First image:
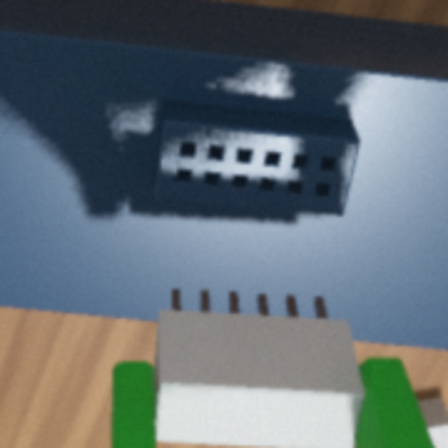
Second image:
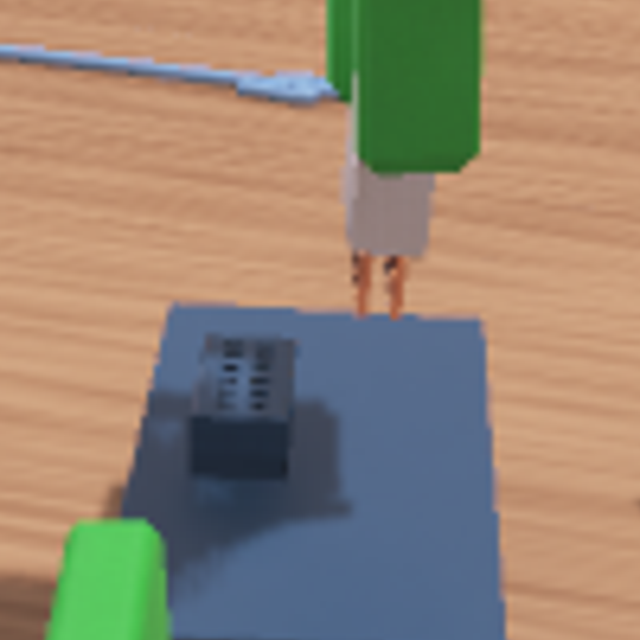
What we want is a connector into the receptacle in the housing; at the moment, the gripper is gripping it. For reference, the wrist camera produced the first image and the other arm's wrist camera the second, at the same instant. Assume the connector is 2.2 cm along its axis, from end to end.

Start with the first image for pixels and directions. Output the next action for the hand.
Swing the connector's back end 3 degrees to the near side, pivoting on its leading end. Turn it 3 degrees clockwise, as seen from its back end. Shift the connector 4.1 mm right and 12.9 mm to the near side. Then guide it straight in.
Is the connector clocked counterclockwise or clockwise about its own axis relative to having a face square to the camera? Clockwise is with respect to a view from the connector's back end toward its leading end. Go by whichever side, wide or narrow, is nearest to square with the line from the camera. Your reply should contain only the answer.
Clockwise
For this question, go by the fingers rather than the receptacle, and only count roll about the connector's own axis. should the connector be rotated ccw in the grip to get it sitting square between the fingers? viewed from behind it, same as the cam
yes
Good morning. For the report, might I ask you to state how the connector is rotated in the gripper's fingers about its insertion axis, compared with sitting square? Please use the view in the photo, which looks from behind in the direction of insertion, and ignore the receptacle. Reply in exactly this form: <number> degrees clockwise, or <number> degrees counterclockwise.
5 degrees clockwise
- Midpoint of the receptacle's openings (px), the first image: (256, 170)
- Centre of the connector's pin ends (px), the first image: (245, 308)
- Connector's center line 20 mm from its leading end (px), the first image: (256, 408)
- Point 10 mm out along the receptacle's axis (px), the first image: (263, 205)
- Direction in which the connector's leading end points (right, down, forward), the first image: [0.02, -0.61, 0.79]
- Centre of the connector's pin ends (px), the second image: (375, 287)
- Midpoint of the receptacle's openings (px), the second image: (245, 373)
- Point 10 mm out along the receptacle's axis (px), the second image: (248, 286)
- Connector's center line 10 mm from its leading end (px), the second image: (385, 197)
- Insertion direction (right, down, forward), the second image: [-0.05, 0.90, 0.44]
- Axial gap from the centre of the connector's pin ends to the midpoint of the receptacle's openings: 10.6 mm
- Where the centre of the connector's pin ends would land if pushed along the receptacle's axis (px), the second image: (370, 379)
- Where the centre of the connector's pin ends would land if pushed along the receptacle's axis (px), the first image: (239, 267)
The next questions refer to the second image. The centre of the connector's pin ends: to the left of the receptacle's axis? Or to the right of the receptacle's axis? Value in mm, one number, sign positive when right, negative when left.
13.5
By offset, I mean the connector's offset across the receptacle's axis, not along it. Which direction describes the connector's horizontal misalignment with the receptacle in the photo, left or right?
Right
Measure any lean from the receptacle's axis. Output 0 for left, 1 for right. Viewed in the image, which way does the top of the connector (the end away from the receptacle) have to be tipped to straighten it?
0
